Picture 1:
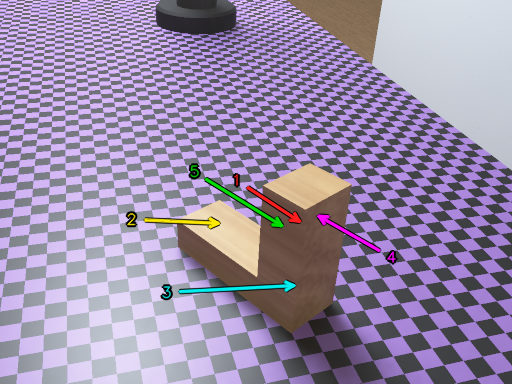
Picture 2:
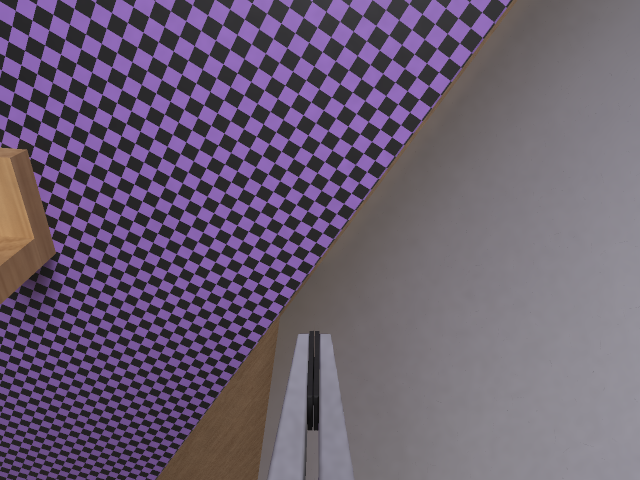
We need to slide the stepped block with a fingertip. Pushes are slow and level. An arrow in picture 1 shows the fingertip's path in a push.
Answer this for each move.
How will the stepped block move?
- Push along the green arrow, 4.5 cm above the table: It slides, and turns counterclockwise by about 5° (seen from above).
